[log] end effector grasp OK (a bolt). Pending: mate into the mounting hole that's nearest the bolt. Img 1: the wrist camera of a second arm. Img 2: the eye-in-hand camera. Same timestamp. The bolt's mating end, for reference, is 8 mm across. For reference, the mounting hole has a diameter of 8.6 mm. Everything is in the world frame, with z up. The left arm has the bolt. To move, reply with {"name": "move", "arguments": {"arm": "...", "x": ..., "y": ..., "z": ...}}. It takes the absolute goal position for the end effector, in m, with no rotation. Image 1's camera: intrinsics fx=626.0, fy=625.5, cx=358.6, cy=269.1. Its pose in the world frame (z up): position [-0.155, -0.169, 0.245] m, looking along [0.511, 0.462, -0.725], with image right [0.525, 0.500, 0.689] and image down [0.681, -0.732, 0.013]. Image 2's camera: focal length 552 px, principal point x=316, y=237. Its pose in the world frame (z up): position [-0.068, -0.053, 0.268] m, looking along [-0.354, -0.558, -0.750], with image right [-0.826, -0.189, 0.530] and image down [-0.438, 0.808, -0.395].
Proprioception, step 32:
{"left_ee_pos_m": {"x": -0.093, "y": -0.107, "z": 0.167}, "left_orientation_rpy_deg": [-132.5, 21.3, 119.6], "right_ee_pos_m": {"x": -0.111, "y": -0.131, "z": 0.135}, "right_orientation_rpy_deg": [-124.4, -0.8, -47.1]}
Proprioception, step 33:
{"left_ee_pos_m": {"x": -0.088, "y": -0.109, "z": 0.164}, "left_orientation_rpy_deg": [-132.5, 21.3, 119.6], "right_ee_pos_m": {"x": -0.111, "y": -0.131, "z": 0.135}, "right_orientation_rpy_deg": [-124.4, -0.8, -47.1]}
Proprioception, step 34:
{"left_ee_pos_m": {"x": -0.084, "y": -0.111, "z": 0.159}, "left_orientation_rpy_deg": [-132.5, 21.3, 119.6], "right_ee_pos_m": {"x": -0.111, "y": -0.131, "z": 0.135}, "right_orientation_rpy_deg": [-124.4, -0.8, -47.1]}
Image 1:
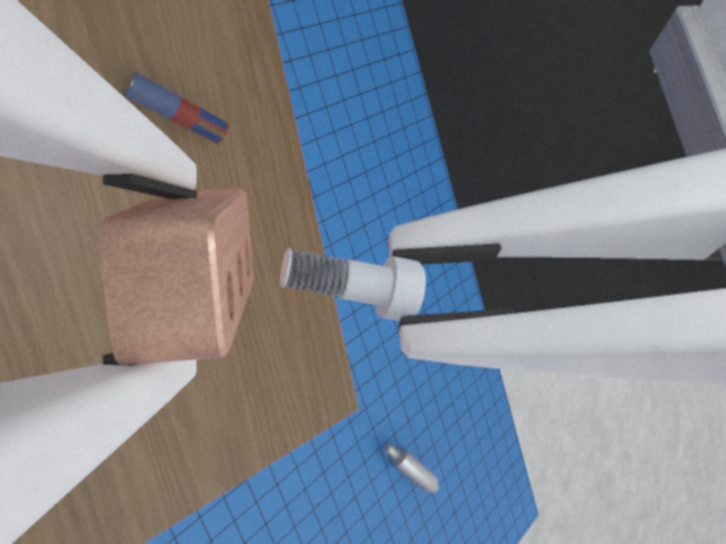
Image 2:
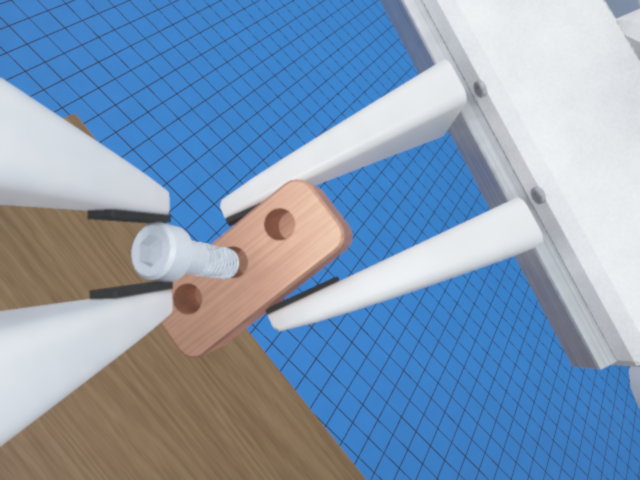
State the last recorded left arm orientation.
[-132.5, 21.3, 119.6]
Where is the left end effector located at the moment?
{"x": -0.084, "y": -0.111, "z": 0.159}
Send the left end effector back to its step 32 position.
{"name": "move", "arguments": {"arm": "left", "x": -0.093, "y": -0.107, "z": 0.167}}
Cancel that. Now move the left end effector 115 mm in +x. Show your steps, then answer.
Now at {"x": -0.084, "y": -0.111, "z": 0.159}
Move by {"x": 0.115, "y": 0.000, "z": 0.000}
x: -0.084 + 0.115 = 0.031
y: -0.111 + 0.000 = -0.111
z: 0.159 + 0.000 = 0.159
Answer: {"name": "move", "arguments": {"arm": "left", "x": 0.031, "y": -0.111, "z": 0.159}}
